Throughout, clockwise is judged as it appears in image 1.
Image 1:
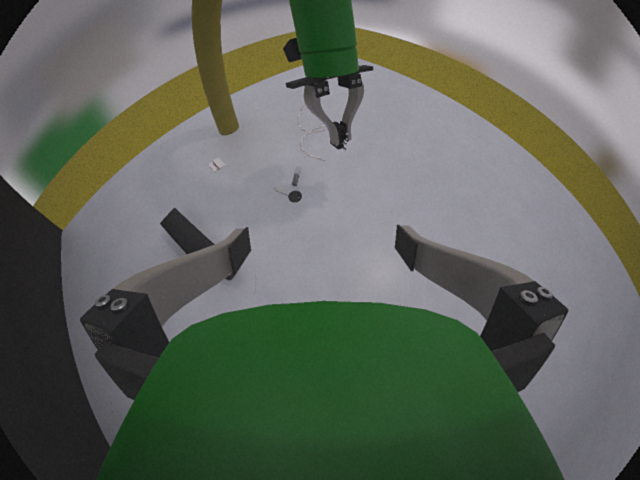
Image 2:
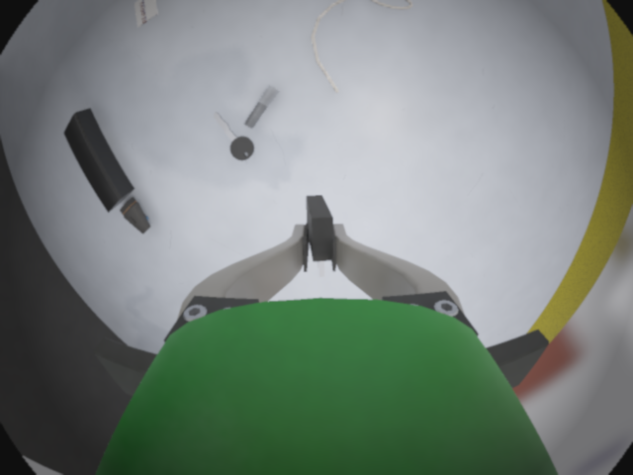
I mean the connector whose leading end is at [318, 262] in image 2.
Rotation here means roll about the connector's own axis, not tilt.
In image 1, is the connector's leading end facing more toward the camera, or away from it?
Toward
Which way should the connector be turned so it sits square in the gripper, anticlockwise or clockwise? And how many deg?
Anticlockwise, 7 degrees
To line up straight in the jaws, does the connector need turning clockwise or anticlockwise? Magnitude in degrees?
Anticlockwise, 7 degrees
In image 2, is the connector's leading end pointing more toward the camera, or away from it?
Away
